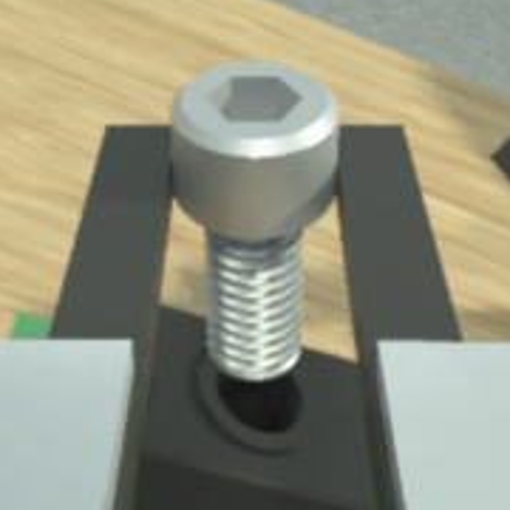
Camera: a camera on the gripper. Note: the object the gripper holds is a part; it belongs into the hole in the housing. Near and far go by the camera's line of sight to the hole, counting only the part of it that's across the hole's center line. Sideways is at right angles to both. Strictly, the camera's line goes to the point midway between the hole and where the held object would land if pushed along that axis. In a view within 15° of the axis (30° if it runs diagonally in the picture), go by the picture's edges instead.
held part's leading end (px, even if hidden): (254, 344)
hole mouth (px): (259, 390)
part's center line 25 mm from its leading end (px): (254, 249)
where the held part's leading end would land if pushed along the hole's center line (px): (223, 403)
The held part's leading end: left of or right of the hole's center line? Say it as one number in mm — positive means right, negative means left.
-5.5
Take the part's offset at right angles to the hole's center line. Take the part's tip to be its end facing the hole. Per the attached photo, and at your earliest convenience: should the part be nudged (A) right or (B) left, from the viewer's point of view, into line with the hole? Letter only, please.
A
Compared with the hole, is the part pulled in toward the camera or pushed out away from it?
Pulled in
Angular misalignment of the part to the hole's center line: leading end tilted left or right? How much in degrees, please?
right, 20 degrees
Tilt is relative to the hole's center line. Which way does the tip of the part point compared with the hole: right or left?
Right
